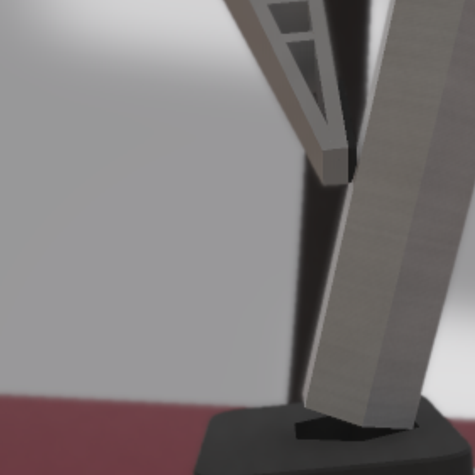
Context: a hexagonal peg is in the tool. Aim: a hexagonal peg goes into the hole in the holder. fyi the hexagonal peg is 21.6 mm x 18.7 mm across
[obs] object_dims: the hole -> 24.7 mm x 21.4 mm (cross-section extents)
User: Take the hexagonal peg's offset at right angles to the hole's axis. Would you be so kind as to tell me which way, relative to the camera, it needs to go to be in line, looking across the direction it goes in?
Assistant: Away from the camera
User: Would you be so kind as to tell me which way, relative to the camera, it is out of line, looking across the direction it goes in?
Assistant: Toward the camera
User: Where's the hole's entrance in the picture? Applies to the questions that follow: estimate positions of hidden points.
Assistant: (354, 425)
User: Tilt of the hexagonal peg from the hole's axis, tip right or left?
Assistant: Left
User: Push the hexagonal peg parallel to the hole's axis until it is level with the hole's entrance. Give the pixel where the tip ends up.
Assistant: (357, 429)
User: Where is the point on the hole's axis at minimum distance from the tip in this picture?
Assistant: (353, 407)
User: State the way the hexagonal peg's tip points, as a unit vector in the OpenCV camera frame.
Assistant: [-0.21, 0.94, 0.26]
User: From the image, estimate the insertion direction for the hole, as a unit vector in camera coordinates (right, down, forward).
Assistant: [0.09, 0.97, 0.23]
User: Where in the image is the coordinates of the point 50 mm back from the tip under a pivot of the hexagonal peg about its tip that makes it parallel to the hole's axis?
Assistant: (332, 109)
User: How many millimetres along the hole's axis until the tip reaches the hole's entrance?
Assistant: 3.3 mm
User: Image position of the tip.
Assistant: (356, 410)
